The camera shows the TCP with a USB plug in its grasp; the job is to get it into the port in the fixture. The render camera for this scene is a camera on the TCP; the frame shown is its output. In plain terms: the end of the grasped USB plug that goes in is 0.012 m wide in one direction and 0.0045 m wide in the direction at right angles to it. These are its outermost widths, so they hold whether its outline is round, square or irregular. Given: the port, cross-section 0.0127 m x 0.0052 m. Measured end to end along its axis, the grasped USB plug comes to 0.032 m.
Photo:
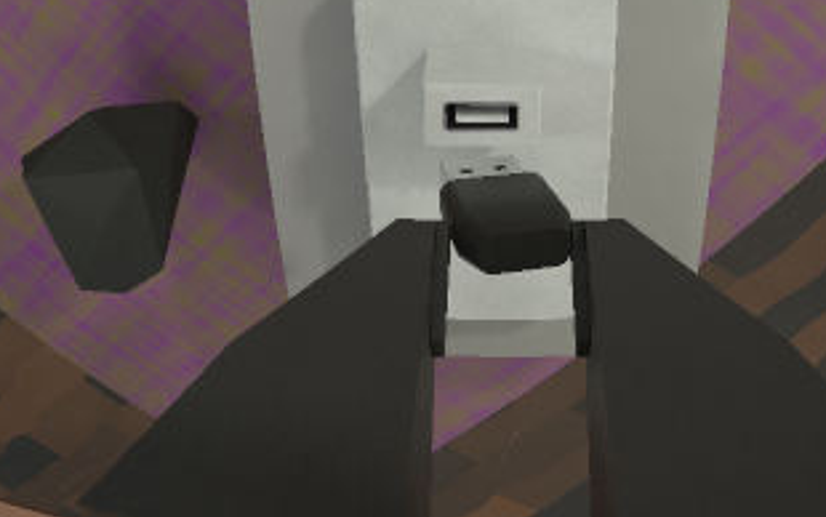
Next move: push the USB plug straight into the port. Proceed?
Not yet. Swing the USB plug's rear end 12° to the left and 16° further from the camera, pivoting on its tip. Then slide it straight in.

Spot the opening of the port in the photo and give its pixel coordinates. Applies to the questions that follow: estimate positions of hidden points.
(481, 117)

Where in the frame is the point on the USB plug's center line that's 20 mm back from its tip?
(504, 217)

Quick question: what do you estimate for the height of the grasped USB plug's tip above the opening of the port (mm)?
16.9

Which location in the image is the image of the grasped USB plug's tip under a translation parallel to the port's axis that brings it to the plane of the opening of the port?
(480, 116)

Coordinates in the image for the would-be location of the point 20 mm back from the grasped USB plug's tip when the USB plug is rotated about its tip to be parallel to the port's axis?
(472, 249)
